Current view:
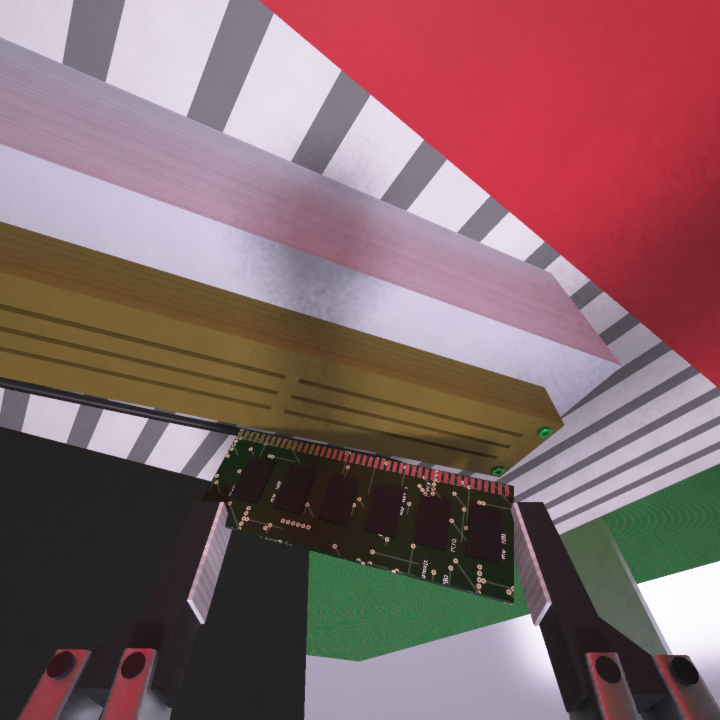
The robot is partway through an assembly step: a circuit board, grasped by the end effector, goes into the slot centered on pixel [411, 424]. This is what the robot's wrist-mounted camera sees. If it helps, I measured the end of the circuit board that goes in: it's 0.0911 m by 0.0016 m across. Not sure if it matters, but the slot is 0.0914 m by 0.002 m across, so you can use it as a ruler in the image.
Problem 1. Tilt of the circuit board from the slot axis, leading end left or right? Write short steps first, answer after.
Leading end at (367, 456)
30 mm back along its center line: (341, 549)
If it were straight, that would be at (375, 551)
The difference has a component of 34.5 px left
At about 3.63 px/mm, that's 34.5 / 3.63 = 9.5 mm
Its tail end leans asin(9.5 / 30) = 18° that way, so its leading end points right
=> right

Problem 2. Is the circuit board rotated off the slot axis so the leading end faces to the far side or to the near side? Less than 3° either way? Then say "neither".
neither

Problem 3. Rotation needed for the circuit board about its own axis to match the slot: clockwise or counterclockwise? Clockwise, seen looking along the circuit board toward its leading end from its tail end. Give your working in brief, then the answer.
Across its leading end, its midline runs from (247, 430) to (505, 485)
Matched to the slot, that would run from (245, 398) to (479, 508)
So it's rolled about 26° counterclockwise
=> clockwise

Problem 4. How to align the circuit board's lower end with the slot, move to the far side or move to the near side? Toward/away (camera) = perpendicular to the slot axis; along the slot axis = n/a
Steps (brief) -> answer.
Leading end at (367, 456), slot at (411, 424)
Gap along the axis ≈ 16.5 mm
Pushed straight in, it lands at (364, 416)
Its miss has a component of 14.3 px to the near side
Scale that way ≈ 1.69 px/mm
Offset = 14.3 / 1.69 = 8.5 mm
=> far side
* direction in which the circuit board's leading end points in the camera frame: [0.26, -0.70, 0.67]
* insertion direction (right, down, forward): [-0.06, -0.69, 0.72]
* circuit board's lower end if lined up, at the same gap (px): (418, 463)
